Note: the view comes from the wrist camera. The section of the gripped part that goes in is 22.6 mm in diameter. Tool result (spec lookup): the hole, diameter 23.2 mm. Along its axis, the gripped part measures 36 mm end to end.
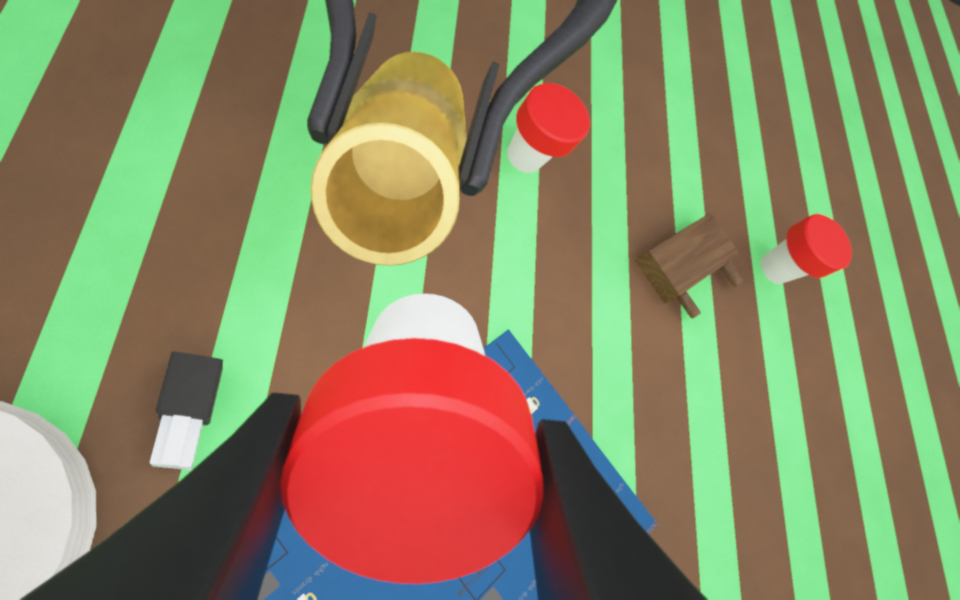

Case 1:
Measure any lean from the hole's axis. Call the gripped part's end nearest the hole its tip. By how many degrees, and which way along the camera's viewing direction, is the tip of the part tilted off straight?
2° toward the camera
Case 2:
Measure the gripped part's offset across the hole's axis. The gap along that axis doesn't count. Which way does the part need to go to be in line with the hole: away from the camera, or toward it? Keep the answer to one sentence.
It needs to go toward the camera.
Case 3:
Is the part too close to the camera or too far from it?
Too far
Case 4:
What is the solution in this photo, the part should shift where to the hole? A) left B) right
A
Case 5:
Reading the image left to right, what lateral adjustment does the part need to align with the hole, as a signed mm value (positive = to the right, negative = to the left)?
-11.7 mm
